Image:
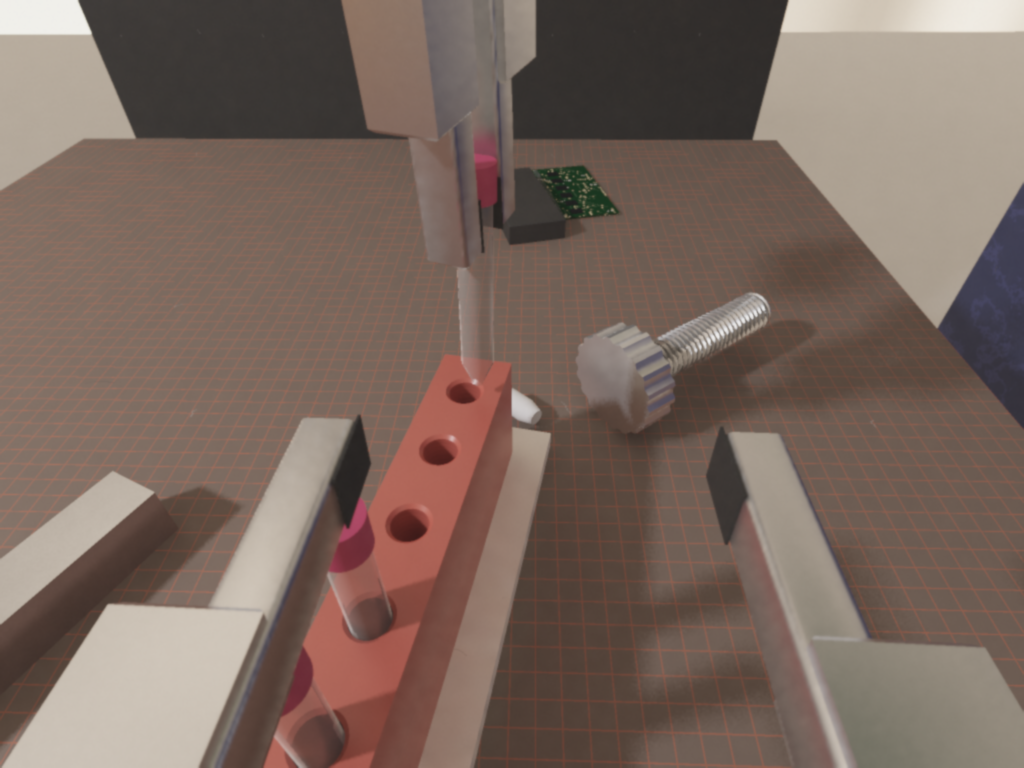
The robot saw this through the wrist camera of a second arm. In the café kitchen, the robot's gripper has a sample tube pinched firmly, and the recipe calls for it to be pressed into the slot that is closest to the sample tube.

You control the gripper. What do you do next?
Tilt the sample tube's rear end 3 deg nearer to the camera, pivoting on its tip. Move the sample tube 0.49 cm to the left and 0.30 cm further from the camera. Then slide it straight in.
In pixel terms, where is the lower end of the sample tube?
[478, 383]
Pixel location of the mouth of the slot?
[464, 390]
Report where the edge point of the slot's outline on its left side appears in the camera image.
[448, 391]
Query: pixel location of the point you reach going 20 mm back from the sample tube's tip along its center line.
[477, 335]
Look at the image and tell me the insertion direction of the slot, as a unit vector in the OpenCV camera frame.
[0.01, 0.74, 0.67]
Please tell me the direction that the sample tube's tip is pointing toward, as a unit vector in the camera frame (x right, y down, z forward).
[-0.01, 0.78, 0.62]
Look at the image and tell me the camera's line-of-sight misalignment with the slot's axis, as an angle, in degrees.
48
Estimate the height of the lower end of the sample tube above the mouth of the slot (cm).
0.55
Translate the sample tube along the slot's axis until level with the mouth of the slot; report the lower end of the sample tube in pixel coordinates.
[479, 395]
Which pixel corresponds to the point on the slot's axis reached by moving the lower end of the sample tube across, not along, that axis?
[463, 379]
